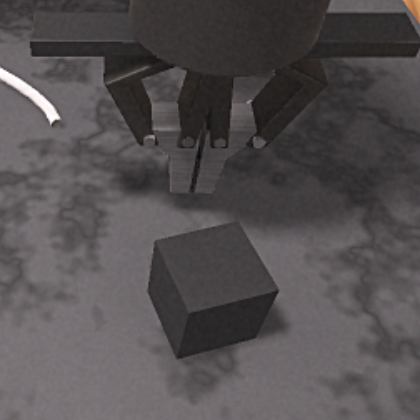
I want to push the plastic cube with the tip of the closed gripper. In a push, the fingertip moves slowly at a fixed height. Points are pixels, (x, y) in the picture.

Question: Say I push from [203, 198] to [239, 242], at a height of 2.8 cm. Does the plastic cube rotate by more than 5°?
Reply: Yes
